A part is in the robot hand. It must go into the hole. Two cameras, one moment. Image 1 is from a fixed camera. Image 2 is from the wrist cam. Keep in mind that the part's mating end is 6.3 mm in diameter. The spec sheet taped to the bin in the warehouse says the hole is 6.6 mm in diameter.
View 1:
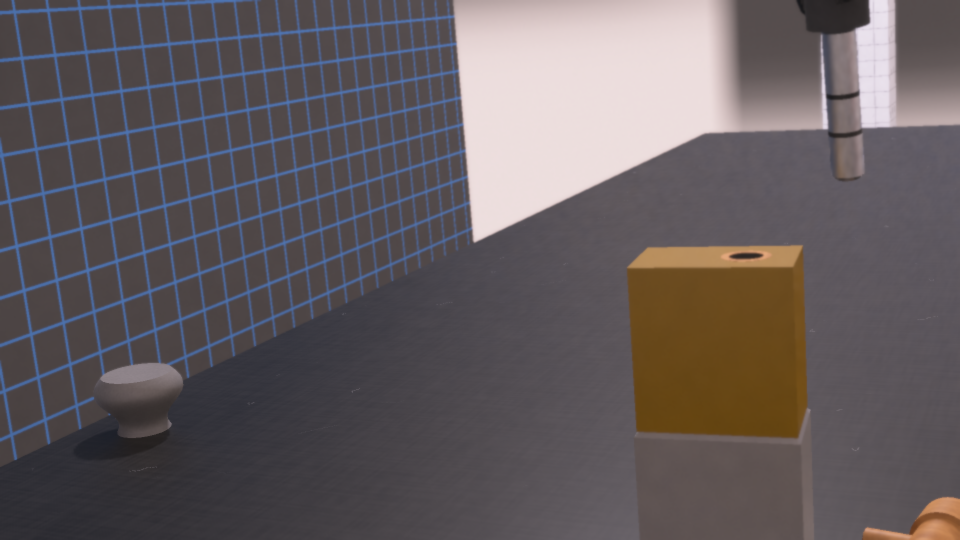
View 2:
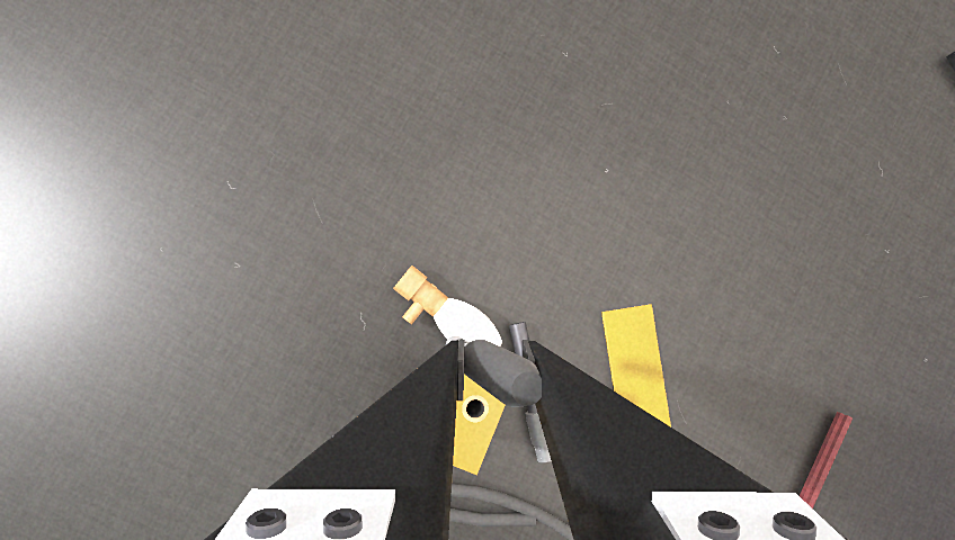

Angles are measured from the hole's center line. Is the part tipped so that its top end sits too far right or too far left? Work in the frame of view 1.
left
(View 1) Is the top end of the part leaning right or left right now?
Left
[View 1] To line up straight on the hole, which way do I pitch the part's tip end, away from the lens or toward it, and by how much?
Toward the lens, 8°
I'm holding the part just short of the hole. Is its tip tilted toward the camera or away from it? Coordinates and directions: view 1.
Away from the camera.
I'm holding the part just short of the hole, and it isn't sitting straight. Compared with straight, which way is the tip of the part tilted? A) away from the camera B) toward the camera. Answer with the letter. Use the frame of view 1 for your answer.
A
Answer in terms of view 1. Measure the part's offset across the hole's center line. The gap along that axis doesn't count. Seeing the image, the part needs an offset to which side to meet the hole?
The left
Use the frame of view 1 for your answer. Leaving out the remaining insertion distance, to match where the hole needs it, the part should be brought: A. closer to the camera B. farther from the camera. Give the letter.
A
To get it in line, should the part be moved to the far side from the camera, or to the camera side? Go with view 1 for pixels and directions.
To the camera side, 15.3 mm.
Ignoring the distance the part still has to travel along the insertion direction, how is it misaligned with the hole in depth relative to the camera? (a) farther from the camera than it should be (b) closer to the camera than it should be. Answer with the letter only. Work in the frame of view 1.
a
